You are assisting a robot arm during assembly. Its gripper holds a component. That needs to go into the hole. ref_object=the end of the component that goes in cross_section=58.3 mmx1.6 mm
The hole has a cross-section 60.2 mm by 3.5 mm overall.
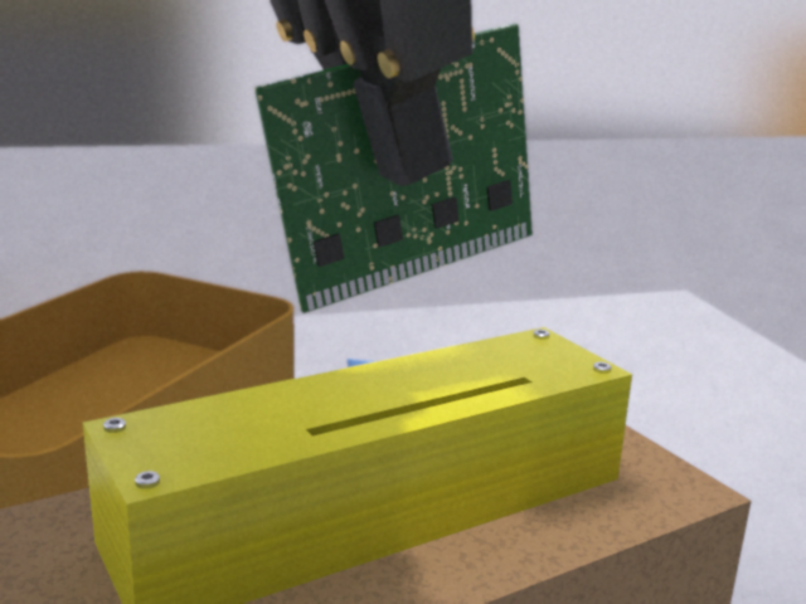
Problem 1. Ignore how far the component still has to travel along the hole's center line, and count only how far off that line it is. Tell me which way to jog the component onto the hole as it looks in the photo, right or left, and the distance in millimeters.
Right, 2.5 millimeters

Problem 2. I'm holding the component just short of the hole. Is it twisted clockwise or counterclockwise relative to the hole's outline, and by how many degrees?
Clockwise, 5 degrees.

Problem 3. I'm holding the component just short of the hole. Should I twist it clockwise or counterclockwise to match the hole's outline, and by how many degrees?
Counterclockwise, 5 degrees.

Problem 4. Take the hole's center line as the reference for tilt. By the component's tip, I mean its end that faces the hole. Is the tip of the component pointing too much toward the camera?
No

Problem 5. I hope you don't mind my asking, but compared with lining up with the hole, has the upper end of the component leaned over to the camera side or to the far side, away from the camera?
Camera side

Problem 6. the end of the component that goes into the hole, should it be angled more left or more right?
left

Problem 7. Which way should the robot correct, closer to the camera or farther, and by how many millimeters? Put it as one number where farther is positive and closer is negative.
-4.2 mm

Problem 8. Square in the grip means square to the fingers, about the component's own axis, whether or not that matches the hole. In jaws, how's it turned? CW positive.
+3°

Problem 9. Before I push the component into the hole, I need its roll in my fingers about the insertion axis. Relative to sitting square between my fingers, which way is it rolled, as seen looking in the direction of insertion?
Clockwise
